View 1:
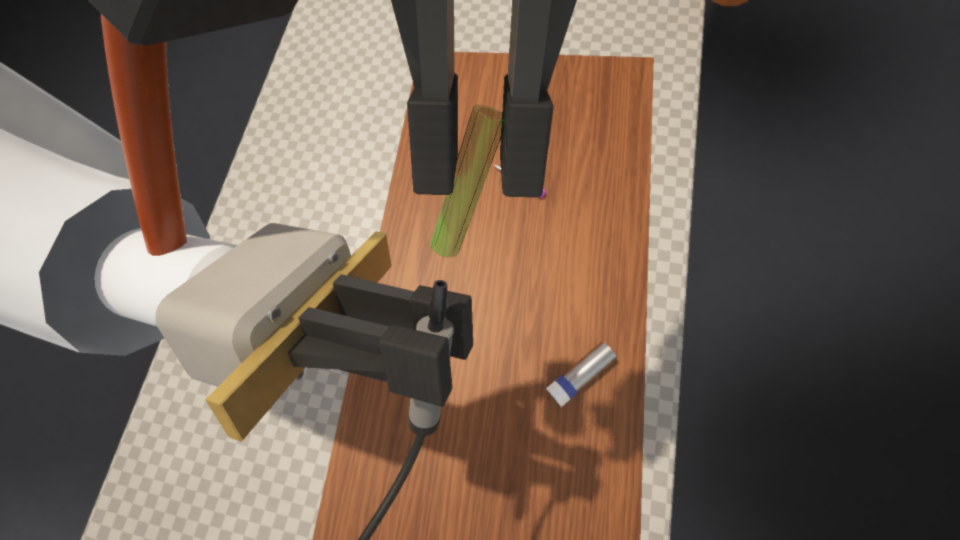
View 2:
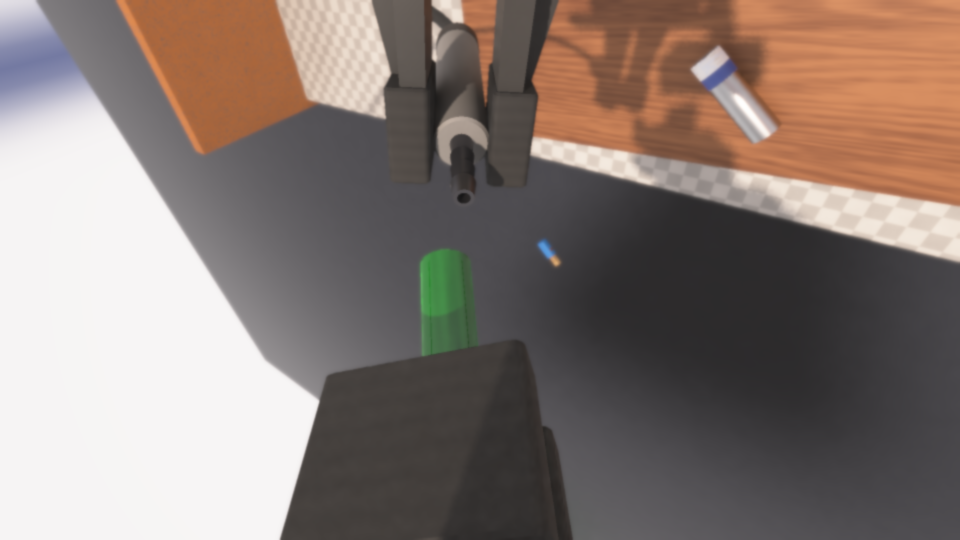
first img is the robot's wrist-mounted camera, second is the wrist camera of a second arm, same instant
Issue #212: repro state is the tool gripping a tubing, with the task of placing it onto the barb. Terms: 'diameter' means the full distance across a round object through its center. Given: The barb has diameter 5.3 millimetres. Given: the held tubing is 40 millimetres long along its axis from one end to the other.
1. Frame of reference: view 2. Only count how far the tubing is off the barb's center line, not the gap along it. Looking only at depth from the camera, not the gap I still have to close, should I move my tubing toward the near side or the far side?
Toward the near side.
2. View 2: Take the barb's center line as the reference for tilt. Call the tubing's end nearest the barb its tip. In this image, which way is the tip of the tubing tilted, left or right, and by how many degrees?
Left, 2 degrees
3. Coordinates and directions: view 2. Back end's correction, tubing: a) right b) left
b
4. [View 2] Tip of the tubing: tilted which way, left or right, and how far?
2° to the left
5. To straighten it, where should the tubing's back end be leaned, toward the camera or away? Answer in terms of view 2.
It should be leaned toward the camera.
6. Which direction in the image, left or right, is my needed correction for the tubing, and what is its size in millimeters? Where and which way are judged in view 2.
Right, 3.5 mm
